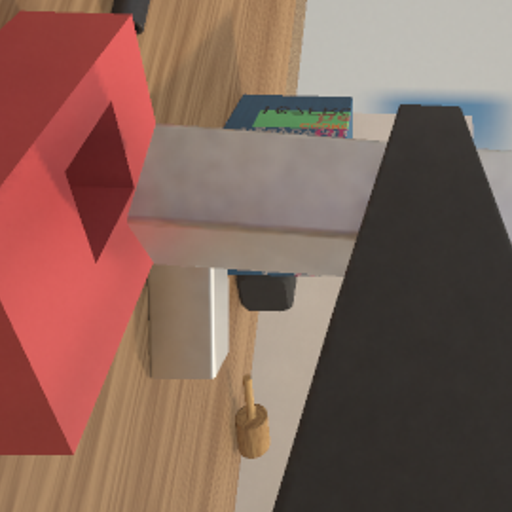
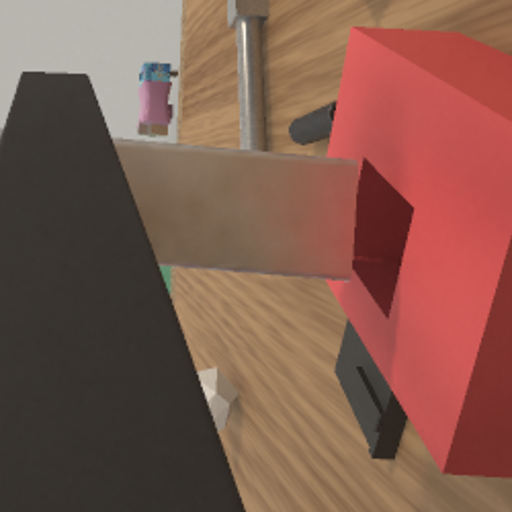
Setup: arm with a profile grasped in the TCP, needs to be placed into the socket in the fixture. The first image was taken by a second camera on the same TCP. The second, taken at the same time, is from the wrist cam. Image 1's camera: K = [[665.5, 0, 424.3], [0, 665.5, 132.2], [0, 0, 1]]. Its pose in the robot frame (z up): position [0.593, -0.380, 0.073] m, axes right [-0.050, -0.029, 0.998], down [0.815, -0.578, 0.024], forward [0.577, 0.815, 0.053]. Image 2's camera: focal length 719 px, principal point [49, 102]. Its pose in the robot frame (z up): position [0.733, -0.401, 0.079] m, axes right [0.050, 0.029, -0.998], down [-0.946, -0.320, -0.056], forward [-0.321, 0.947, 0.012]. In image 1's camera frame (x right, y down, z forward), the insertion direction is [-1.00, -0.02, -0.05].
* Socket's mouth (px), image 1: [103, 180]
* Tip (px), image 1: [156, 195]
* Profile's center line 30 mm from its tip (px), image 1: [320, 207]
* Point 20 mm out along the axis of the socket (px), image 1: [216, 182]
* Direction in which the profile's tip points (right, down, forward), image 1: [-1.00, -0.08, -0.05]
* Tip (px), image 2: [328, 214]
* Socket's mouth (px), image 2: [375, 234]
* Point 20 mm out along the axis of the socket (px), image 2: [262, 227]
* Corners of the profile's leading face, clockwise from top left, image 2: [309, 157], [358, 159], [351, 283], [303, 262]
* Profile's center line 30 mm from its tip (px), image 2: [160, 200]
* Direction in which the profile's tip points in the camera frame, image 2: [1.00, 0.09, 0.03]
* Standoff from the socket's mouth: 9 mm
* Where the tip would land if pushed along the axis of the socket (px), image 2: [378, 217]
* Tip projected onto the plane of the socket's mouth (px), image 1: [107, 194]

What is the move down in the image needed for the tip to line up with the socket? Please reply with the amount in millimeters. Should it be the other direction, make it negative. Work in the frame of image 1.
-2

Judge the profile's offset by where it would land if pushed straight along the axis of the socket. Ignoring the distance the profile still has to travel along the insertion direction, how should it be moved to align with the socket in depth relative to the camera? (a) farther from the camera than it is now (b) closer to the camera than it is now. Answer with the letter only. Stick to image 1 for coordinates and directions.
b

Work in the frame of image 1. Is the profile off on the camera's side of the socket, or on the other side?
the other side

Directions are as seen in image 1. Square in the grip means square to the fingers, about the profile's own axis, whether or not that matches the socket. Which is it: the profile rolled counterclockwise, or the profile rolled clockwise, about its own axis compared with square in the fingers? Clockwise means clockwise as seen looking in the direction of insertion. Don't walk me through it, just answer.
Counterclockwise

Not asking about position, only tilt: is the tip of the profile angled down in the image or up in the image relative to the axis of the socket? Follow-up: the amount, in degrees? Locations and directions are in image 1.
Up, 3°

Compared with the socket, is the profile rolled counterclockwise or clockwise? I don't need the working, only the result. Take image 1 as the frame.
Counterclockwise

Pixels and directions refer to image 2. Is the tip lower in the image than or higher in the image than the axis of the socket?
Higher

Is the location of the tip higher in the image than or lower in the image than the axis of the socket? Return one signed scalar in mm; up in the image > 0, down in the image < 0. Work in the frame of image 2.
3
